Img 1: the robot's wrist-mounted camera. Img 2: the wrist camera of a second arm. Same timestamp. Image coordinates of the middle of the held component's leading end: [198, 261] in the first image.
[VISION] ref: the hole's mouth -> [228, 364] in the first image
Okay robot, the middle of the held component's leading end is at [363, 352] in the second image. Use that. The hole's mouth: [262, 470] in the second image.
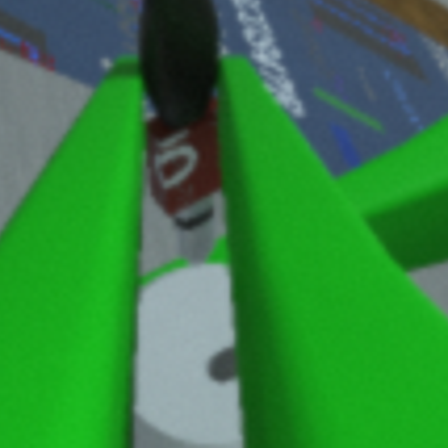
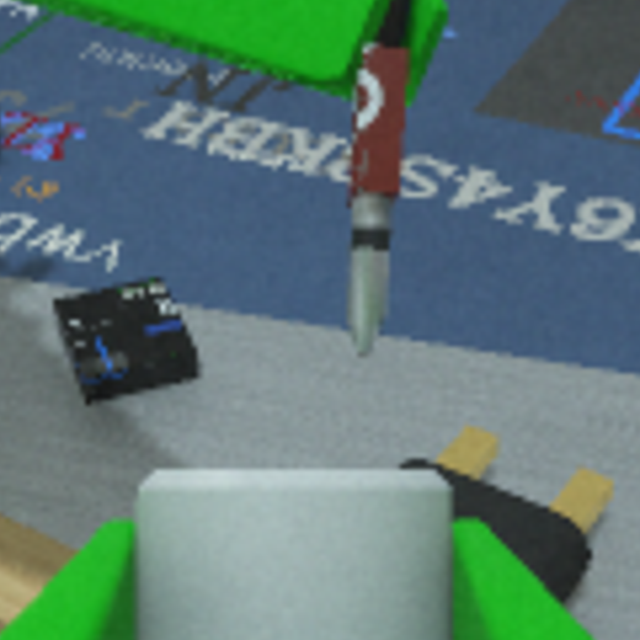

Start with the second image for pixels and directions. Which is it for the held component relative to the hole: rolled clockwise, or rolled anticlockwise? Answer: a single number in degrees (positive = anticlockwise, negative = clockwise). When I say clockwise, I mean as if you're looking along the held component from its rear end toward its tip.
1
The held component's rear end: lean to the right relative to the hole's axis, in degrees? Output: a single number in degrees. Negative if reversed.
4
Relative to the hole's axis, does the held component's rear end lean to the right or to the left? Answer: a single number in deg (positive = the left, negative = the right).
-4
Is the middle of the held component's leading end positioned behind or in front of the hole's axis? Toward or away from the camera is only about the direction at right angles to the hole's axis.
in front
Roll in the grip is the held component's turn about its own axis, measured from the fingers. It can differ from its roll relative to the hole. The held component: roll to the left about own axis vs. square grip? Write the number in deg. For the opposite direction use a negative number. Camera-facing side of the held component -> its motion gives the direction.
-31
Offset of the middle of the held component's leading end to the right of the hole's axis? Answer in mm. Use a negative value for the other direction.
10.0
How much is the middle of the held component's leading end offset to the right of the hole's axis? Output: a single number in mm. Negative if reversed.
10.0
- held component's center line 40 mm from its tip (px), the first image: [180, 56]
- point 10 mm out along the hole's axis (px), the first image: [226, 325]
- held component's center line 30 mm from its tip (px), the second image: [382, 54]
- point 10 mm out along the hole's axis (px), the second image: [262, 370]
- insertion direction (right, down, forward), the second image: [0.00, 1.00, -0.09]
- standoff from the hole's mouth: 11.6 mm
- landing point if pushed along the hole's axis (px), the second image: [363, 470]
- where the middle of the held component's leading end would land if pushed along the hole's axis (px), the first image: [200, 306]
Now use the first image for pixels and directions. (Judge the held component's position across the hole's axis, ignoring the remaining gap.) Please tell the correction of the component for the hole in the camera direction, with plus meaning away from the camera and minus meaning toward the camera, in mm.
-9.4 mm
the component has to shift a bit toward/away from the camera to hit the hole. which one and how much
toward, 9.4 mm
